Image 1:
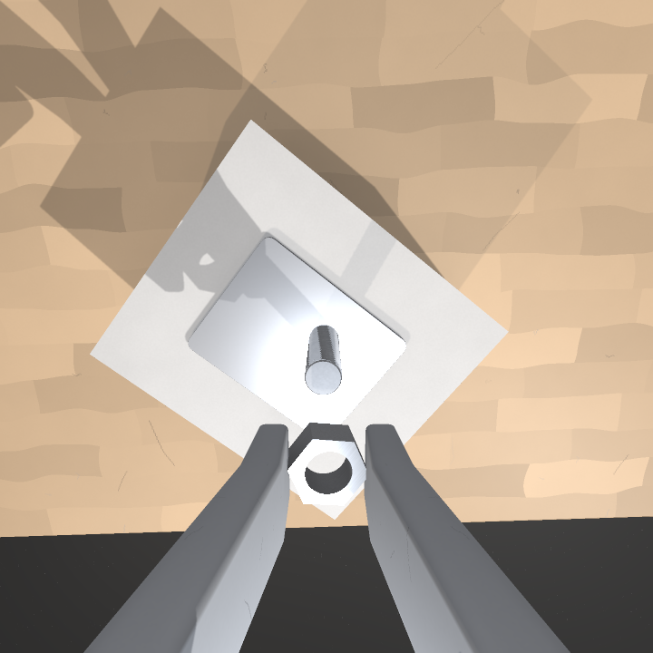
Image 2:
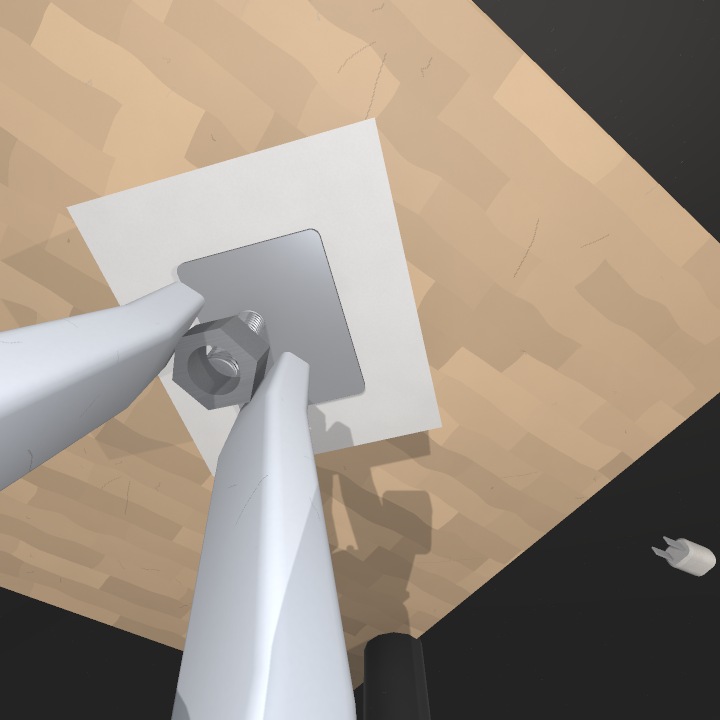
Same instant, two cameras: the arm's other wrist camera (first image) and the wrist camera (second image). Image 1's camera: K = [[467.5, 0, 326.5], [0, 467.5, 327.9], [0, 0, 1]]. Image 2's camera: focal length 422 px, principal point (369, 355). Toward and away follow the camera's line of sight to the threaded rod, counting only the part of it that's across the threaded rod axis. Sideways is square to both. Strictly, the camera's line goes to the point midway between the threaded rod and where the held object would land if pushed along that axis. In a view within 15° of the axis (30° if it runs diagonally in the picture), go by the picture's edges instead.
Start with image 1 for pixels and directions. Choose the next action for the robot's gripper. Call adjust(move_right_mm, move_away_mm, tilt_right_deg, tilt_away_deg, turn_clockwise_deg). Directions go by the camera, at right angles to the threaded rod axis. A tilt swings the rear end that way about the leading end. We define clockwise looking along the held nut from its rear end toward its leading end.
adjust(-0.7, -17.4, -6, 1, 0)
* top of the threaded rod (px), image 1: (323, 378)
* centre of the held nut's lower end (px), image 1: (324, 453)
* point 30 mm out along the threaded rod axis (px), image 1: (322, 423)
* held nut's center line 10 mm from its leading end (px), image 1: (328, 472)
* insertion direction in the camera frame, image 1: [0.00, -0.27, 0.96]
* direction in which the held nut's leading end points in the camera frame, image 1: [-0.11, -0.25, 0.96]
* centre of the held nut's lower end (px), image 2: (230, 354)
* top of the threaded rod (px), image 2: (217, 375)
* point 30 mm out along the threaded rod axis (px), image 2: (178, 435)
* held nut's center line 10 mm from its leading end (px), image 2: (214, 370)
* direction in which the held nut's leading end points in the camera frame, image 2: [0.08, -0.38, 0.92]
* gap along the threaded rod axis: 14.7 mm
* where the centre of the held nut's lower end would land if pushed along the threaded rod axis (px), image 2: (245, 332)
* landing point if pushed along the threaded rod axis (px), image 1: (324, 429)
